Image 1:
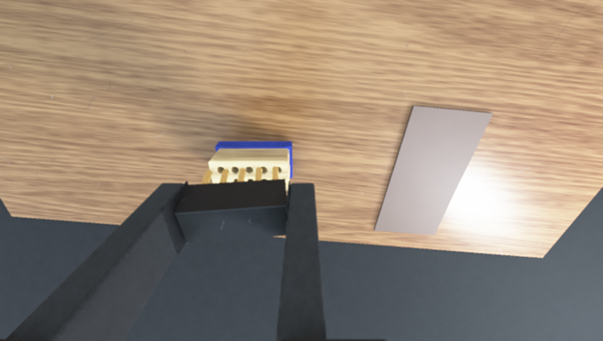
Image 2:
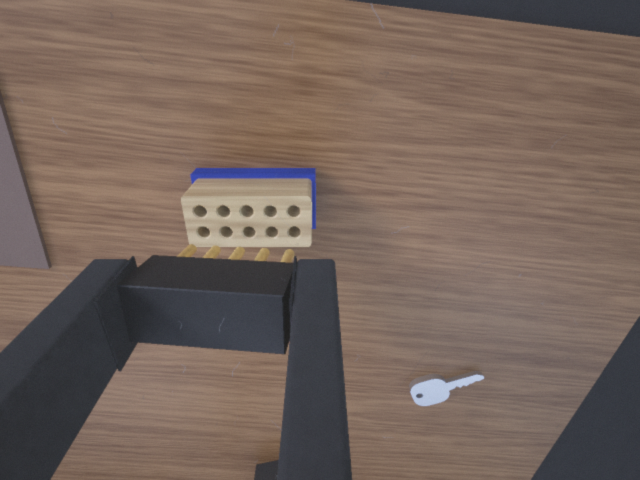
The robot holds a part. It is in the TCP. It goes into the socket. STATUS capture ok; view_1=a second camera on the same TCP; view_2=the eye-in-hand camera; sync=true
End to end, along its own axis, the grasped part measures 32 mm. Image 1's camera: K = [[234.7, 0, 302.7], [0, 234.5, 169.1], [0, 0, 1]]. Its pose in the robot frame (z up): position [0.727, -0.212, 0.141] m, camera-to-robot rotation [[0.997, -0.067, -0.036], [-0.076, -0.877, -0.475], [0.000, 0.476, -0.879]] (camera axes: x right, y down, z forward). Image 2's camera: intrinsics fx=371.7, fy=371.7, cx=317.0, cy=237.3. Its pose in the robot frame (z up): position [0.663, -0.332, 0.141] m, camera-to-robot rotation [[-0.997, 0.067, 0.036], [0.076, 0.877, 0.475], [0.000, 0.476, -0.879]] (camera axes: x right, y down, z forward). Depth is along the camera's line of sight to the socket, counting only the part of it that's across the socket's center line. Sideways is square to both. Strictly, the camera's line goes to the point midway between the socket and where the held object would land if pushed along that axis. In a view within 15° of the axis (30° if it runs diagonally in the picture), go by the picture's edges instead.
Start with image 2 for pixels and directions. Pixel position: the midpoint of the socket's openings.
[248, 222]
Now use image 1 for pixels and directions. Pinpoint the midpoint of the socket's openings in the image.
[249, 176]
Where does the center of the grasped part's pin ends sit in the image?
[243, 177]
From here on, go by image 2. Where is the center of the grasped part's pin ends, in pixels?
[241, 262]
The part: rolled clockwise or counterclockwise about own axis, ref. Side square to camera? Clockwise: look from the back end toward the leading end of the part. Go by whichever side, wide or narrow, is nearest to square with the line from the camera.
Counterclockwise
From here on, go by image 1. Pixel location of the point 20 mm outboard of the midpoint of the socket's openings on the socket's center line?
[241, 196]
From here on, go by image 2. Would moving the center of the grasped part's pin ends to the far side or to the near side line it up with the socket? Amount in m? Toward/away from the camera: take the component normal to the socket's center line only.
0.007 m to the near side
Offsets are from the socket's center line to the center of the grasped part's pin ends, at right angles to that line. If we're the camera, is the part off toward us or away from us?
away from us
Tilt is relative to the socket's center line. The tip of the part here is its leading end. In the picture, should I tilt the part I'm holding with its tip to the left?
Yes
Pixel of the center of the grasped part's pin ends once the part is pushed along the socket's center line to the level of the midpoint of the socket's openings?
[248, 241]
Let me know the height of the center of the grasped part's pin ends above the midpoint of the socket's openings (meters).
0.014
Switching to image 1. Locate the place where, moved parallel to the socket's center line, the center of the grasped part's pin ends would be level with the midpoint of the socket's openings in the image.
[249, 164]
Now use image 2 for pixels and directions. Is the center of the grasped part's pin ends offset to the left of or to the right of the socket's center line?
Right
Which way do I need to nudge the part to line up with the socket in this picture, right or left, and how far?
Left, 2 mm
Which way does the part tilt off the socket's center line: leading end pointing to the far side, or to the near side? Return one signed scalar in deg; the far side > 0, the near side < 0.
3.0
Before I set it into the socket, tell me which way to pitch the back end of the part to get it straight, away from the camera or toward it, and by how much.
Away from the camera by 3.0°
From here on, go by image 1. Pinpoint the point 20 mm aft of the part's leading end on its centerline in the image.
[239, 204]
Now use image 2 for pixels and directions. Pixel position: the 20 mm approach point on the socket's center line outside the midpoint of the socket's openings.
[237, 251]
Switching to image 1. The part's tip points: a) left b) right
a
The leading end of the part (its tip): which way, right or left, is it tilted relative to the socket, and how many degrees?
Left, 8.2°
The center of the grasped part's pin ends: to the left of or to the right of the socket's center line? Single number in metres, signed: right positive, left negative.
-0.003
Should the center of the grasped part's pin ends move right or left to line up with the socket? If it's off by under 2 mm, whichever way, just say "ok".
Right
